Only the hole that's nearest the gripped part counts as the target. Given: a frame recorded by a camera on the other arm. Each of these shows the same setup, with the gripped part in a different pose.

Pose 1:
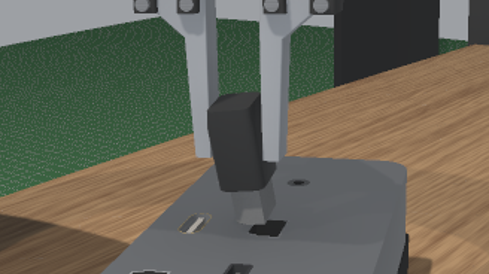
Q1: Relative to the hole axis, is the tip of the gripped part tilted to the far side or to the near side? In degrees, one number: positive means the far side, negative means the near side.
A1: 5

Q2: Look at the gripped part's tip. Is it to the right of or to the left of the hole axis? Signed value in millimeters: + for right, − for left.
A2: -3.7

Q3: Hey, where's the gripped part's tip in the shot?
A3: (256, 215)

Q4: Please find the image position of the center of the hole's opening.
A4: (267, 227)

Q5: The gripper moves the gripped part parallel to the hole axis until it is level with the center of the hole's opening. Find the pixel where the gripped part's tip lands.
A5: (256, 228)

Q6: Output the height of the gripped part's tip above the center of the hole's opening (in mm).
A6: 4.8

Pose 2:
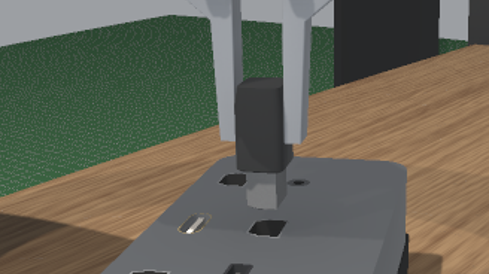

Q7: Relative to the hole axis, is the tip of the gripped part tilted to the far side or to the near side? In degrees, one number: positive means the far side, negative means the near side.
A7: 0

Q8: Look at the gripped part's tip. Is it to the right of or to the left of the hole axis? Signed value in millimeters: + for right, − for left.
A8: 0.0

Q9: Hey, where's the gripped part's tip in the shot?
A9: (266, 201)

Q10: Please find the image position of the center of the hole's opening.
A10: (267, 227)

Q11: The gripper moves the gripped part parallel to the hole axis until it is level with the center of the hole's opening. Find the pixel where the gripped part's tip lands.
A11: (267, 227)

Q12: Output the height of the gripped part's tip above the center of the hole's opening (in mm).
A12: 9.3

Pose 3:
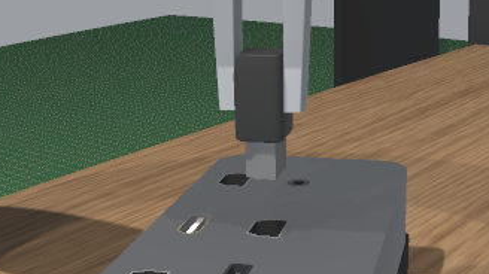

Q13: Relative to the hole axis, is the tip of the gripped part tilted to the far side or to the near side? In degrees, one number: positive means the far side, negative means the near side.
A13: 0

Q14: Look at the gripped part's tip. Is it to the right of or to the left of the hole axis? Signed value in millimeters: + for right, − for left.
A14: 0.0

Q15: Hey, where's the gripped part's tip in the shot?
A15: (265, 173)

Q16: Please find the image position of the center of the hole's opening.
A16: (267, 227)

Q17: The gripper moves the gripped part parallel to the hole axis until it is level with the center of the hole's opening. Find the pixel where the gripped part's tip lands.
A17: (267, 227)

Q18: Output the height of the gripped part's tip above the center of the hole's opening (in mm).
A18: 19.4

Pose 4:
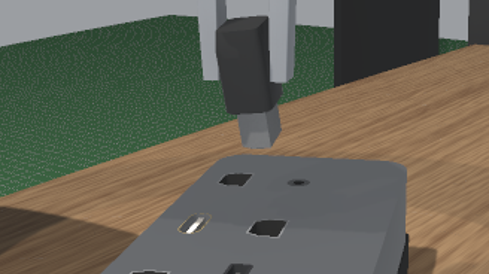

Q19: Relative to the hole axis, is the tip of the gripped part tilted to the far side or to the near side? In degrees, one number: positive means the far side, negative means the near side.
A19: 6

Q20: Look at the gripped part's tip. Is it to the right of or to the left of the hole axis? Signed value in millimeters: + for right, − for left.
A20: -1.0

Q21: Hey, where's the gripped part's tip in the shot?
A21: (261, 140)

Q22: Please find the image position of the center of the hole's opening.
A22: (267, 227)

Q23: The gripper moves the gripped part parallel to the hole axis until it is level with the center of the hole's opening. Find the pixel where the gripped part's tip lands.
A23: (264, 221)

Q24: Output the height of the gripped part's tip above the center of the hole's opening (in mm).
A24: 28.9
